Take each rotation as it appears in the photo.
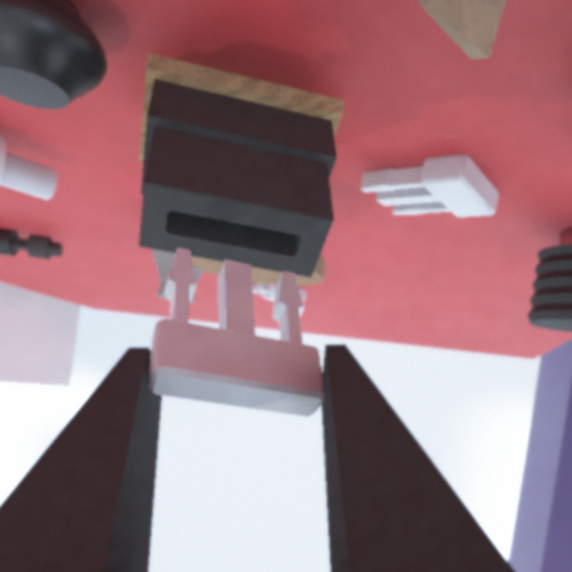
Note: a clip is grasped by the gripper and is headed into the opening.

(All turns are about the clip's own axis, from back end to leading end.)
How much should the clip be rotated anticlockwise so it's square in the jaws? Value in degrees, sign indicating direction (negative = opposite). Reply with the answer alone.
20
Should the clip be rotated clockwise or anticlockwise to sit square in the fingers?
Anticlockwise
